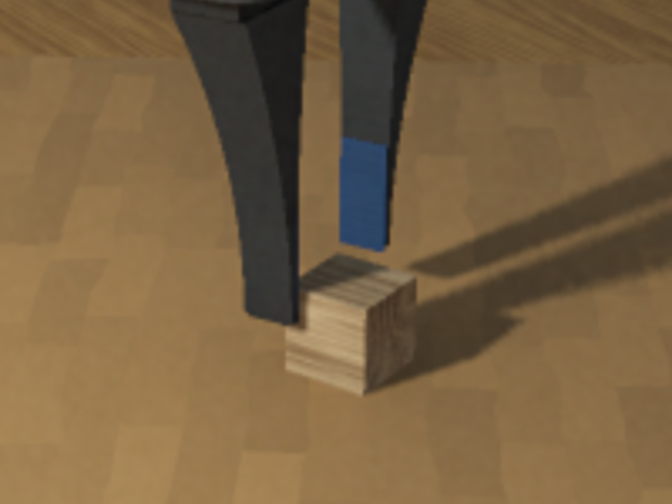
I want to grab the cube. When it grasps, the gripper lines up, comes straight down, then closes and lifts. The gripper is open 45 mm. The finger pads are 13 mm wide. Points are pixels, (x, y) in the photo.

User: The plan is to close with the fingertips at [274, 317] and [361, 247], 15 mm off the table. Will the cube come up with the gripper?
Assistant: No.
